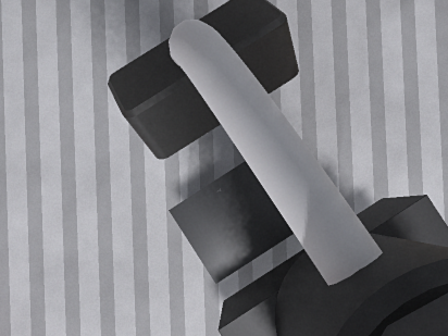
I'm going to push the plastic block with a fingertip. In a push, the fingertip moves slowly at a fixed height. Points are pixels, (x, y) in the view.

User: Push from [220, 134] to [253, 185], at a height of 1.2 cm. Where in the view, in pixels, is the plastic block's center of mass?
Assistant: [235, 218]

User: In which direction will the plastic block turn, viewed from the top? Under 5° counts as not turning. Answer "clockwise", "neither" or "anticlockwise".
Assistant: clockwise
